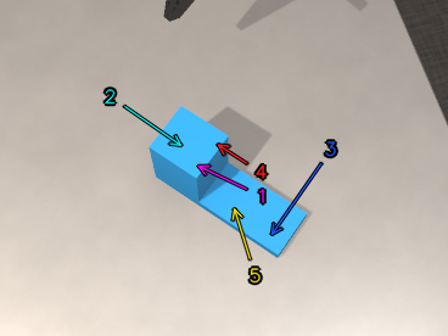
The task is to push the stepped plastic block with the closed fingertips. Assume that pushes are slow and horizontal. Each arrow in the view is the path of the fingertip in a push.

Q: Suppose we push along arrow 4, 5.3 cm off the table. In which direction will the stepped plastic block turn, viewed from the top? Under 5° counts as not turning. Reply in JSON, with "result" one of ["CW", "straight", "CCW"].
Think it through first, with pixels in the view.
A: The push goes from (246, 163) to (218, 145).
In the view, it goes mostly left.
The center of mass is at (203, 168). Projected to the push's height, it's at (202, 158).
The push's line passes above the center of mass.
Pushing left, above the center of mass, turns it counterclockwise.
Answer: {"result": "CCW"}
